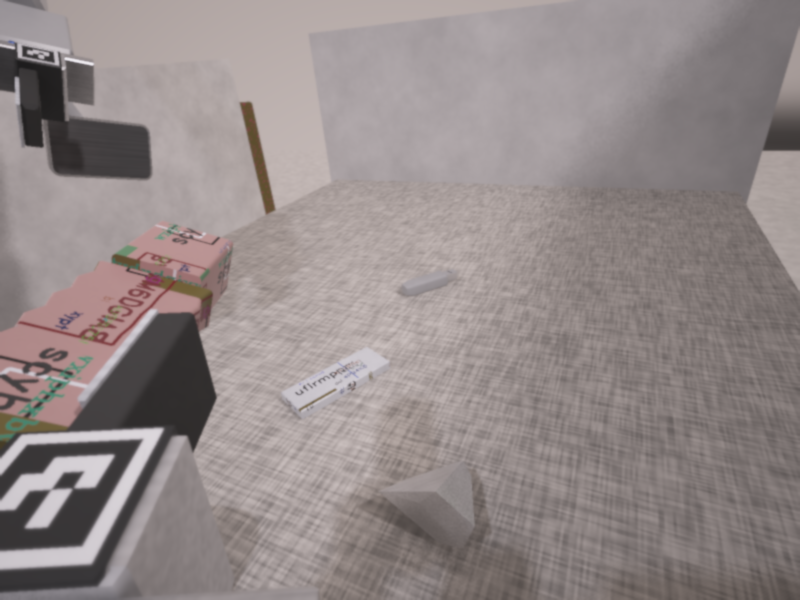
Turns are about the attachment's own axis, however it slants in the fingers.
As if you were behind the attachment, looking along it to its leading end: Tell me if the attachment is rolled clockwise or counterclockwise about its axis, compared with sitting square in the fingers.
Clockwise
